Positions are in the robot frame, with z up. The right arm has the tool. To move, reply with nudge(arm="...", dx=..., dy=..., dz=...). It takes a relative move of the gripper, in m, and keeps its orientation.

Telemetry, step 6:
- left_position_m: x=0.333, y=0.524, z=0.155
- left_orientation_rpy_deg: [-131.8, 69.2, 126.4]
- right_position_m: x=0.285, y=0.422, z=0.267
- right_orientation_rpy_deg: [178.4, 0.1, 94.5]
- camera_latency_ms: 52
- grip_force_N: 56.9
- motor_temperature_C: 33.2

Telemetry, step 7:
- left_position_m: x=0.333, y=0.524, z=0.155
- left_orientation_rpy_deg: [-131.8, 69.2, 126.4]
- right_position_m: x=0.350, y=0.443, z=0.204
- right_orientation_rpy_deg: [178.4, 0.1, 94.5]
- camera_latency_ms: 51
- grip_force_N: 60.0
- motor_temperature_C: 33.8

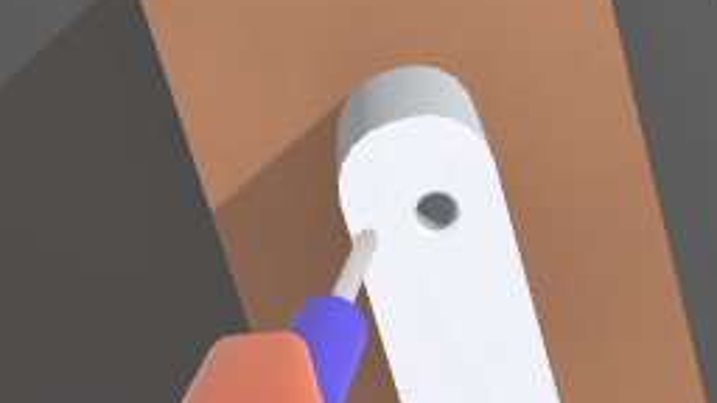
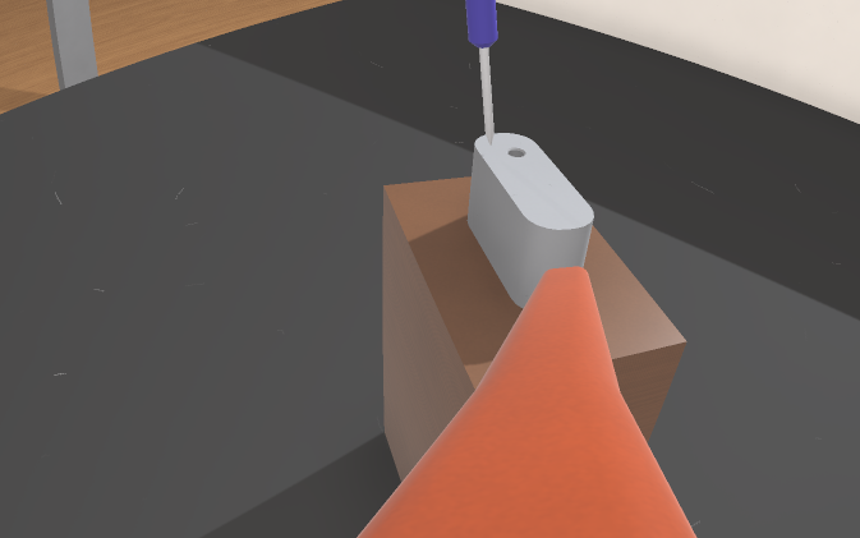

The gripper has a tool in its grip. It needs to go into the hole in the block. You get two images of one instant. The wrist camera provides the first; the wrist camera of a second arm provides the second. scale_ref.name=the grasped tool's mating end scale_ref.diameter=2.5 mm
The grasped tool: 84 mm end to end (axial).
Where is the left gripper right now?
x=0.333, y=0.524, z=0.155
